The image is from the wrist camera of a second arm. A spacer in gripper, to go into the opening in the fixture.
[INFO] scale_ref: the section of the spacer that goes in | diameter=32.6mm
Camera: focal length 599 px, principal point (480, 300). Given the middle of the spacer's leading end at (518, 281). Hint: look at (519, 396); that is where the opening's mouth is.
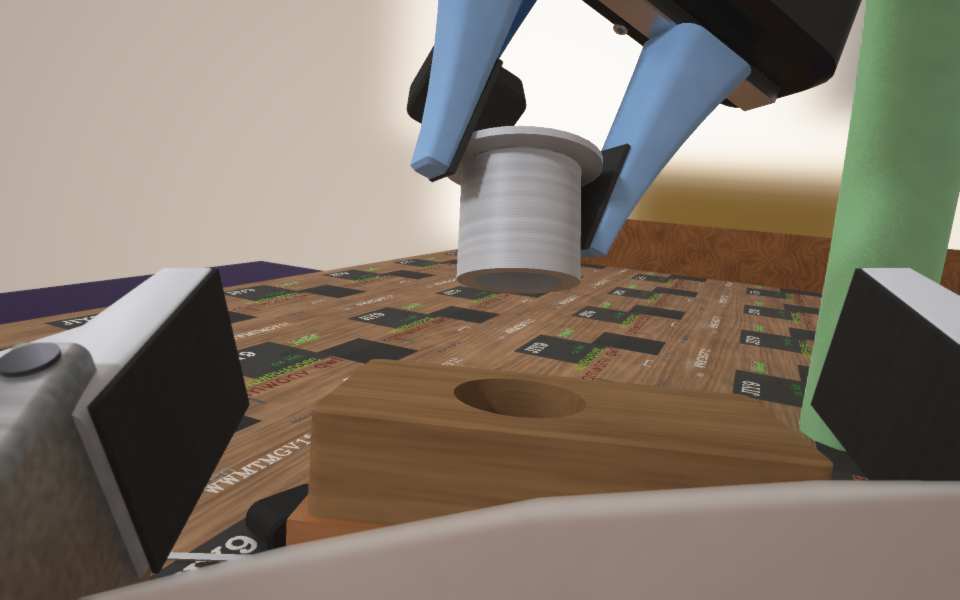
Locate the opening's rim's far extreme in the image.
(520, 379)

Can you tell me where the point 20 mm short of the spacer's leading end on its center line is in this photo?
(520, 209)

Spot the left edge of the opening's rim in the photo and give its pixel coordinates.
(454, 389)

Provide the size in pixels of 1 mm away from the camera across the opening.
1.0

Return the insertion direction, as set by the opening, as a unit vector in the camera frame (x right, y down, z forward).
[-0.08, 0.99, 0.13]

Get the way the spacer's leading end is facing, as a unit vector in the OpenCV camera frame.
[-0.04, 0.98, -0.17]

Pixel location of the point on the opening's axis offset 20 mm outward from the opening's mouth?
(525, 324)

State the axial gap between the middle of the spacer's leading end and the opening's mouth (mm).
31.3

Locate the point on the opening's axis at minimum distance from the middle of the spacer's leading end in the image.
(529, 282)

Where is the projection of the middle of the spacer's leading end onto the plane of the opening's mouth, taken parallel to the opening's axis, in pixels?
(508, 396)

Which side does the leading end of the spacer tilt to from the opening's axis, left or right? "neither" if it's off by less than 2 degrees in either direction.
right

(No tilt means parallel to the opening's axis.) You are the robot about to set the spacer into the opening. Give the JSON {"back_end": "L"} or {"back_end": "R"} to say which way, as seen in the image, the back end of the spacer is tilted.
{"back_end": "L"}

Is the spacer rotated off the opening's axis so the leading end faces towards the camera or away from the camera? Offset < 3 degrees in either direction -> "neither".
towards

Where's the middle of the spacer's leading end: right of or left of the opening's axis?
left

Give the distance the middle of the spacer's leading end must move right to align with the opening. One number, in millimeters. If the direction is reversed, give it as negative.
3.1

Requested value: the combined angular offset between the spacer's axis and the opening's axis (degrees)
17
